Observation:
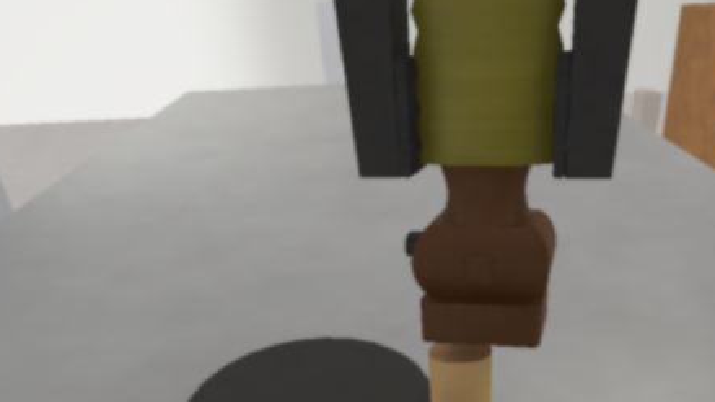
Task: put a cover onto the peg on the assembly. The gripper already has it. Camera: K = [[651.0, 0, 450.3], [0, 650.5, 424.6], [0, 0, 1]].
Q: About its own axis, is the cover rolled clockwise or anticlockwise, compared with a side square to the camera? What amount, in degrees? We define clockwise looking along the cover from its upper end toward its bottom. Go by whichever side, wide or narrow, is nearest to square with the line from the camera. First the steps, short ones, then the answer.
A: Across its bottom, its midline runs from (432, 324) to (543, 329)
Square to the camera, that would run from (430, 327) to (543, 326)
So it's rolled about 9° clockwise
=> Clockwise, 9°
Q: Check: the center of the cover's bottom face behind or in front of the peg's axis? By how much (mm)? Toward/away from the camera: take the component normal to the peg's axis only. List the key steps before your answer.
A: Bottom at (487, 326), peg at (460, 350)
Gap along the axis ≈ 5.2 mm
Pushed straight on, it lands at (487, 349)
Its miss has a component of 0.4 px away from the viewer
Scale that way ≈ 2.39 px/mm
Offset = 0.4 / 2.39 = 0.2 mm
=> Behind, 0.2 mm
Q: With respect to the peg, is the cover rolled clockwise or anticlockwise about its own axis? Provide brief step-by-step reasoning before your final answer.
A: Across its bottom, its midline runs from (432, 324) to (543, 329)
Matched to the peg, that would run from (430, 329) to (543, 324)
So it's rolled about 14° clockwise
=> Clockwise
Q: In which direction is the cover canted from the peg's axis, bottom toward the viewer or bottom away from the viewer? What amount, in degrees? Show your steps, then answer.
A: If it were straight, the cover would be seen about 63° from end-on
It's seen about 68° from end-on
Its upper end leans 68 - 63 = 5° away from the viewer, so its bottom points toward the viewer
=> Toward, 5°
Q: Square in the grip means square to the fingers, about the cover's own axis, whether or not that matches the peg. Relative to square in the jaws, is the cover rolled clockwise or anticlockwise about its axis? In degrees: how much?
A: 0°
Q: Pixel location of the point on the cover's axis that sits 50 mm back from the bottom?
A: (486, 37)
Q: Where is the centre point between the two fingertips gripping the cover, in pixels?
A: (485, 172)
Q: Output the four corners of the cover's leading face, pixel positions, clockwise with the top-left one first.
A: (442, 307), (547, 312), (539, 349), (420, 342)
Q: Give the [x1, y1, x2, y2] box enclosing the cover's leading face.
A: [420, 307, 547, 349]
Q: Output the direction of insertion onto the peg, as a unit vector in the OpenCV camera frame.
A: [0.03, 0.81, 0.59]
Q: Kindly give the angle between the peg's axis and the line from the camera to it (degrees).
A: 61°
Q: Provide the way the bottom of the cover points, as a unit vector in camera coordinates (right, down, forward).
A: [0.03, 0.86, 0.50]
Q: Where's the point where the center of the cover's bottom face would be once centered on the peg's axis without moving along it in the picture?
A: (459, 327)
